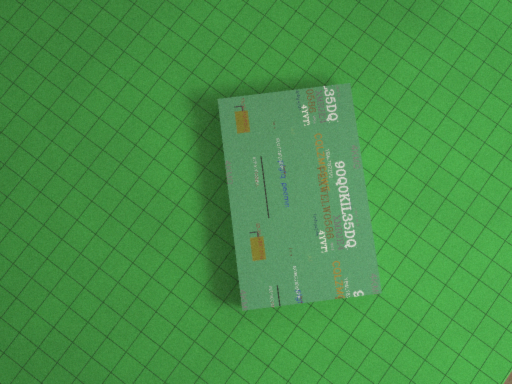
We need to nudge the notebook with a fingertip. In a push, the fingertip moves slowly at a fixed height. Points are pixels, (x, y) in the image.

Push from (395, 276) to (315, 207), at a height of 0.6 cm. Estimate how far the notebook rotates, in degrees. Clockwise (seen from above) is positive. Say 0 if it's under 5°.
16
